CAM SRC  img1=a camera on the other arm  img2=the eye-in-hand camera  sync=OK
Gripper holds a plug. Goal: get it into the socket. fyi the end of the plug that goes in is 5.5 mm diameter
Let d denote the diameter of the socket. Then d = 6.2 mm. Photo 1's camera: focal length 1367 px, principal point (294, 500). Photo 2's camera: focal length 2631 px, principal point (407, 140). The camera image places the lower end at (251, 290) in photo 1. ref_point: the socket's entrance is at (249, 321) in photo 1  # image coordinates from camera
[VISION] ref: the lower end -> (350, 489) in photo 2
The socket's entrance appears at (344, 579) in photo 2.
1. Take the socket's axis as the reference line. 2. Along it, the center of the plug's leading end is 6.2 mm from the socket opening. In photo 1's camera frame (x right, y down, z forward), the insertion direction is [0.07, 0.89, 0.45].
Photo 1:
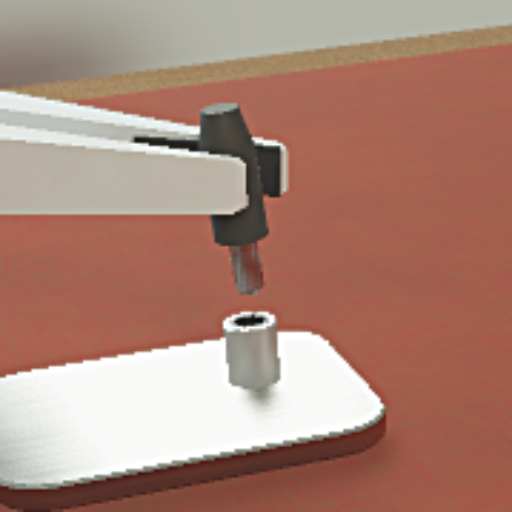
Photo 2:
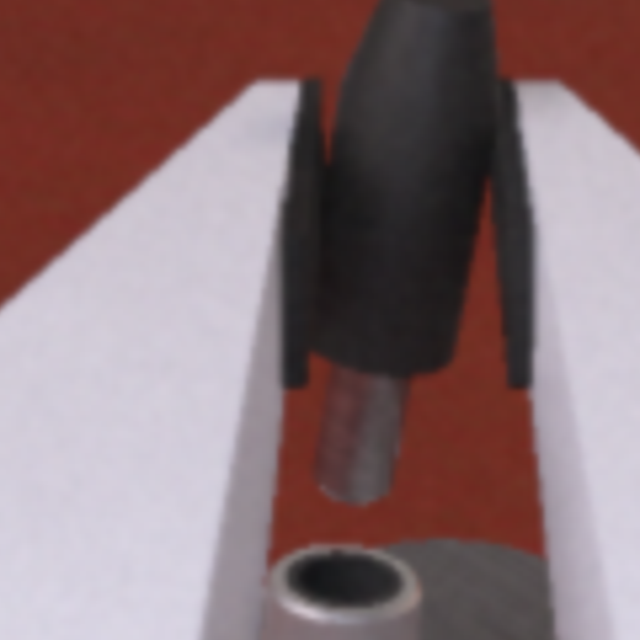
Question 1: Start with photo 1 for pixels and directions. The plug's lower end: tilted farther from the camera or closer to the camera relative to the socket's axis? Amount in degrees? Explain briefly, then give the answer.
If it were straight, the plug would be seen about 72° from end-on
It's seen about 68° from end-on
Its top leans 72 - 68 = 4° closer to the camera, so its lower end points farther from the camera
=> 4 degrees farther
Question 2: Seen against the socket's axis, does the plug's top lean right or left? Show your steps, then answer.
Lower end at (251, 290)
30 mm back along its center line: (224, 136)
If it were straight, that would be at (237, 131)
The difference has a component of 13.2 px left
At about 5.53 px/mm, that's 13.2 / 5.53 = 2.4 mm
Its top leans asin(2.4 / 30) = 5° that way, so its lower end points right
=> left
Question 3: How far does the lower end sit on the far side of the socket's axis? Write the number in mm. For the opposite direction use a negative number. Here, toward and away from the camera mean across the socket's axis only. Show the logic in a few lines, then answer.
Photo 1: lower end at (251, 290), socket at (249, 321)
Photo 2: lower end at (350, 489), socket at (344, 579)
Let g be the gap along the axis, d the offset away from photo 1's camera, and s the offset to the right in photo 1
s ≈ 0.8 mm
In photo 1 it looks 5.8 mm out along the axis: 0.94 g + 0.33 d = 5.8
In photo 2 it looks 0.0 mm across the axis (right is positive): -0.87 d - 0.5 s = 0.0
Solving: g = 6.3 mm, d = -0.5 mm
=> -0.5
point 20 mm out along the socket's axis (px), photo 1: (240, 219)
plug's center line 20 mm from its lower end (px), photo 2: (399, 214)
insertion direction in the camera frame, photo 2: [-0.07, 0.95, 0.32]
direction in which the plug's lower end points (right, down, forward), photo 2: [-0.17, 0.92, 0.35]
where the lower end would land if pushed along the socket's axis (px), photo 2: (344, 573)
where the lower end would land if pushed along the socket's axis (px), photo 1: (253, 321)
